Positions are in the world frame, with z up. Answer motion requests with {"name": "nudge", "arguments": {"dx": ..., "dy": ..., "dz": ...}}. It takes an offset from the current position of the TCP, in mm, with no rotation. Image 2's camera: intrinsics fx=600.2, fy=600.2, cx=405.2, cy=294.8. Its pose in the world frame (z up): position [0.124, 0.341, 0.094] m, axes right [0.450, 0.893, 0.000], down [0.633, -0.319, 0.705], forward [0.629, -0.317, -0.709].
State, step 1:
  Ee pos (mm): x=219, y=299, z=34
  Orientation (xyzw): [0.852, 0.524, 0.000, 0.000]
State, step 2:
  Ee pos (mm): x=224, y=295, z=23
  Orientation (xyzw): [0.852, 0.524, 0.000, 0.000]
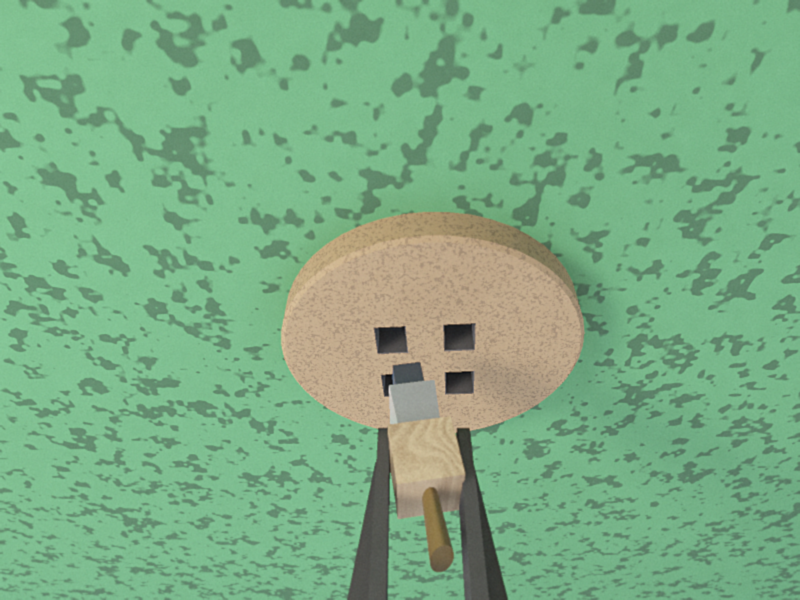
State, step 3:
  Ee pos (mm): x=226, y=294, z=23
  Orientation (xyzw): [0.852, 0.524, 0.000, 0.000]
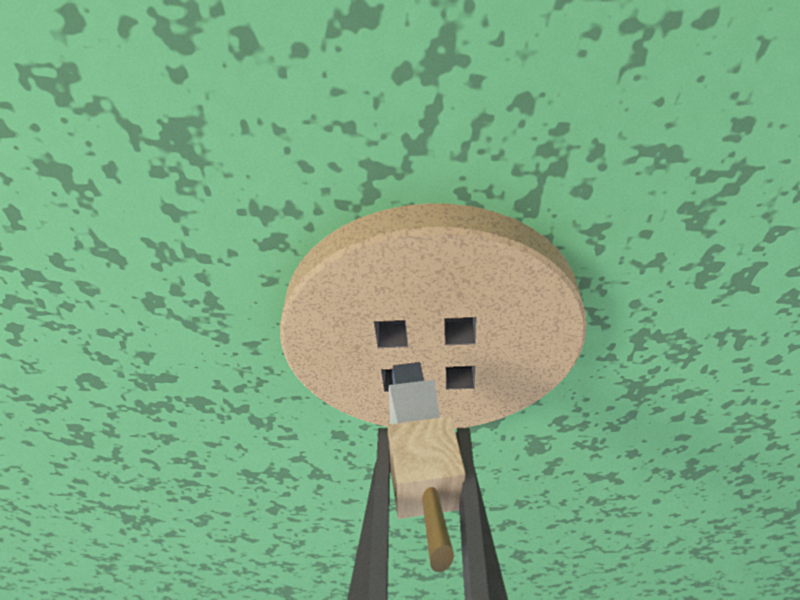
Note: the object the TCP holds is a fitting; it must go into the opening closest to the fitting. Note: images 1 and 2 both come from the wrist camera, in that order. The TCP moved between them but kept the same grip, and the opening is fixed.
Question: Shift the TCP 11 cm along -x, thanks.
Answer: {"name": "nudge", "arguments": {"dx": -110, "dy": 0, "dz": 0}}

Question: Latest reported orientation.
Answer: [0.852, 0.524, 0.000, 0.000]

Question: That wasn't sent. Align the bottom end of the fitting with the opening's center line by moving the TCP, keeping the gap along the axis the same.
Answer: {"name": "nudge", "arguments": {"dx": -2, "dy": -3, "dz": 0}}

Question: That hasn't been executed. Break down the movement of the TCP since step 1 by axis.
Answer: x=7, y=-5, z=-11

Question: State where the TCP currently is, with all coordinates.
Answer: x=226, y=294, z=23
